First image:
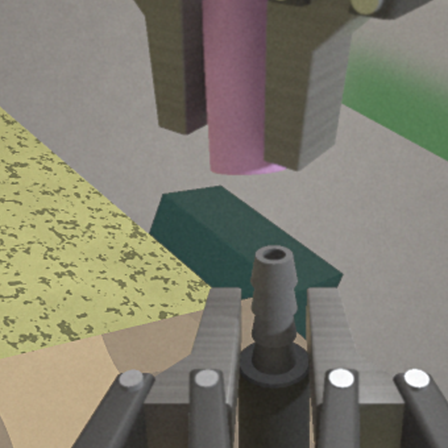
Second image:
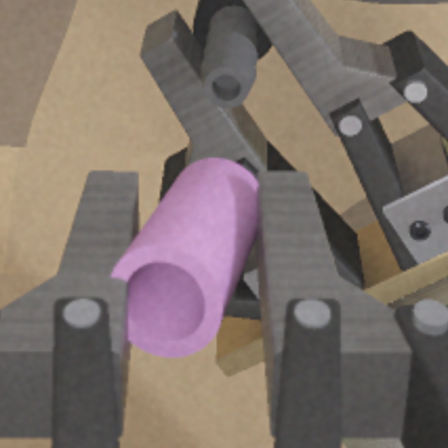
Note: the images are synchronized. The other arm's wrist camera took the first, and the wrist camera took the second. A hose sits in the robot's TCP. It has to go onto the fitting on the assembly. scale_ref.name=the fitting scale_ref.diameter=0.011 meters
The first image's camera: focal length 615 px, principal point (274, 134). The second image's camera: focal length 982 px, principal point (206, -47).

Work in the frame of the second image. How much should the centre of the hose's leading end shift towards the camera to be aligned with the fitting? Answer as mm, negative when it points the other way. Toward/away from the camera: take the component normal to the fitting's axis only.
9.6

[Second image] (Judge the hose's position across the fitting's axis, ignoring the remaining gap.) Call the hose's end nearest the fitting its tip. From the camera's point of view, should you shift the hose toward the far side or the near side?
The near side

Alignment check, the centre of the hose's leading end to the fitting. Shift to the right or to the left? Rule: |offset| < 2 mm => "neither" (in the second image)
neither

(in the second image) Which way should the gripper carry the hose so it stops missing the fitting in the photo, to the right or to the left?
It should carry it to the left.

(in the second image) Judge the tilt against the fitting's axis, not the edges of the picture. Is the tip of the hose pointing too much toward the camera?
No

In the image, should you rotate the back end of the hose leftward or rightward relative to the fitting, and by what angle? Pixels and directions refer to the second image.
Rightward, 10°

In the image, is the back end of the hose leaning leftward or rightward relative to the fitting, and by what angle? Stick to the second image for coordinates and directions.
Leftward, 10°
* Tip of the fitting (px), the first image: (274, 254)
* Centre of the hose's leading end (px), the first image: (249, 168)
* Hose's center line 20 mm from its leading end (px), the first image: (245, 71)
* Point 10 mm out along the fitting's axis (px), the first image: (274, 214)
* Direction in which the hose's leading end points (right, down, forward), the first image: [0.04, 0.99, 0.10]
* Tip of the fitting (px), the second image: (226, 87)
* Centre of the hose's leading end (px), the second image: (218, 203)
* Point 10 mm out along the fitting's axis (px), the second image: (222, 112)
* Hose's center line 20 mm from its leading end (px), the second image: (189, 255)
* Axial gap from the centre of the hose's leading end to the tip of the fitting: 24.3 mm
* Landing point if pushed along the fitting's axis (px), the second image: (227, 133)
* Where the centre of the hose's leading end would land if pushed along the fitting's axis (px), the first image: (251, 273)

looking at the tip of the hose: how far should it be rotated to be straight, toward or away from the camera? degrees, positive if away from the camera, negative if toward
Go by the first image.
+12°

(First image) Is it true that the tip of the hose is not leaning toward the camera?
No
